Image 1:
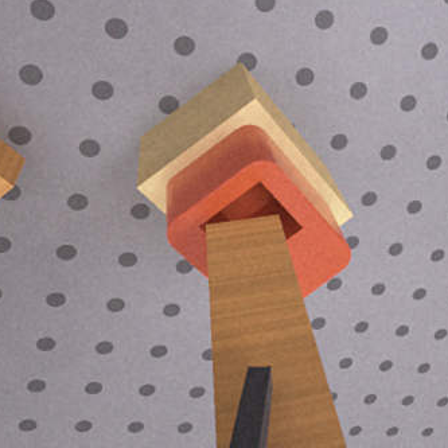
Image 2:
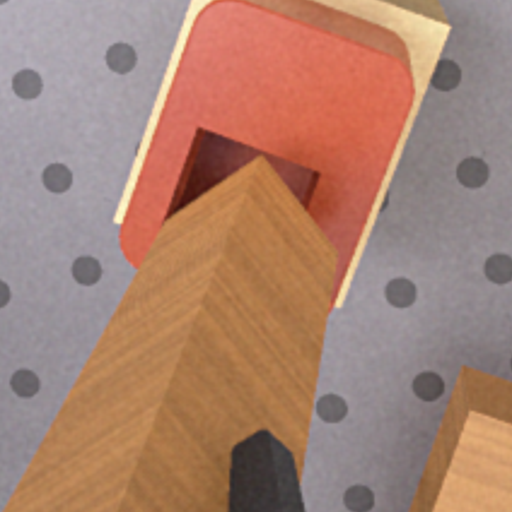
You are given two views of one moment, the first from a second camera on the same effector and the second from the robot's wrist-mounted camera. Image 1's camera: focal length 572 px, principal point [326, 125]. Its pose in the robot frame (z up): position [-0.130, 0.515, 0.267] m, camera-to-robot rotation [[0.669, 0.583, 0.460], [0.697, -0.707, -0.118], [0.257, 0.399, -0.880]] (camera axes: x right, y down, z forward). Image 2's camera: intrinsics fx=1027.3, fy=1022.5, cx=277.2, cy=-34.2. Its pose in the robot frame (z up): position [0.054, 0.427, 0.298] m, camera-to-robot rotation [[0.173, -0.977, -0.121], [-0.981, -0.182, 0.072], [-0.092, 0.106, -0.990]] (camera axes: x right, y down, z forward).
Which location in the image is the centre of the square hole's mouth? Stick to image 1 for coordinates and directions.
[252, 227]
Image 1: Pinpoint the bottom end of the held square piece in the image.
[245, 250]
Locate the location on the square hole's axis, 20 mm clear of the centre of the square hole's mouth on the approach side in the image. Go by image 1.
[260, 259]
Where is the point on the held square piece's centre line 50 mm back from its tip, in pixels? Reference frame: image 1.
[261, 345]
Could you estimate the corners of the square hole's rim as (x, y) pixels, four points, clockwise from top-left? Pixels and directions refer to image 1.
[198, 226], [260, 180], [303, 228], [245, 270]
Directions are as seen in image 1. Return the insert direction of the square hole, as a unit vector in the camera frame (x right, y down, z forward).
[-0.26, -0.40, 0.88]
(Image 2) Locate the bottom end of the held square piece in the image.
[250, 236]
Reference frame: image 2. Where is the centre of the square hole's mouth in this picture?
[237, 208]
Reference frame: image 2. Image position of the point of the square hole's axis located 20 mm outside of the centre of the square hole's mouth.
[223, 242]
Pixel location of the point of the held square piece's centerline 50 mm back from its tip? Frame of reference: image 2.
[201, 375]
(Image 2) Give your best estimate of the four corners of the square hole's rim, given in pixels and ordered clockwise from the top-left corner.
[197, 126], [321, 172], [276, 290], [155, 243]
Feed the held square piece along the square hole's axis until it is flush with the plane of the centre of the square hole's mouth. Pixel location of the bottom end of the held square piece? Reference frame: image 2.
[256, 218]
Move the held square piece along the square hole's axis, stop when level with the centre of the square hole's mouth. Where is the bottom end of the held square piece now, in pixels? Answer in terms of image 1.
[242, 233]
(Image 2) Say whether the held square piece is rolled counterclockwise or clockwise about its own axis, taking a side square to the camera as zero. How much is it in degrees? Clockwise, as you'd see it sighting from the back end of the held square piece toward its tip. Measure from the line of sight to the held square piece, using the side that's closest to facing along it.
Clockwise, 34 deg
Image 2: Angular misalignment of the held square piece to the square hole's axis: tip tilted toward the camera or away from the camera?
Toward
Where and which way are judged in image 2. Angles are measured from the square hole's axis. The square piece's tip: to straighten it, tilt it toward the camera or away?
Away, by 5°.
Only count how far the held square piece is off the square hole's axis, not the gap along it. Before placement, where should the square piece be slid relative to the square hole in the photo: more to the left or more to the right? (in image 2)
It should be slid more to the left.
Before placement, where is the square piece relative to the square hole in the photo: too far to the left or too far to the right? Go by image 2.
It's too far to the right.
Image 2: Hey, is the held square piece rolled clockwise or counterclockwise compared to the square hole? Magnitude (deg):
Clockwise, 33 deg
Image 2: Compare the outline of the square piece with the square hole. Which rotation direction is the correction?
Counterclockwise
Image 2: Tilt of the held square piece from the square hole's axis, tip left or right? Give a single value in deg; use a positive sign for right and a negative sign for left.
+1
